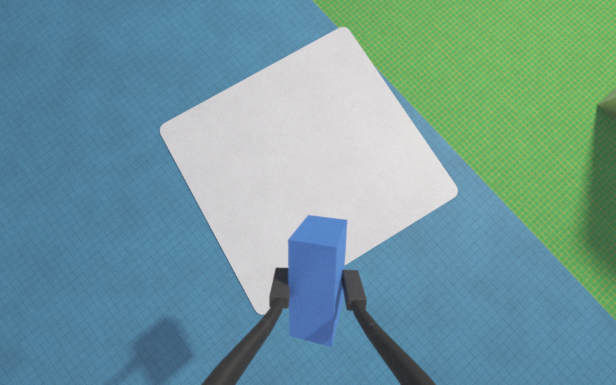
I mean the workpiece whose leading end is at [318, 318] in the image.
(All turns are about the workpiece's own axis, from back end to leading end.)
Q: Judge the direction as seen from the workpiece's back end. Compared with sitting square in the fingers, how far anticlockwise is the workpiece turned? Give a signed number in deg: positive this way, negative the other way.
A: -16.4
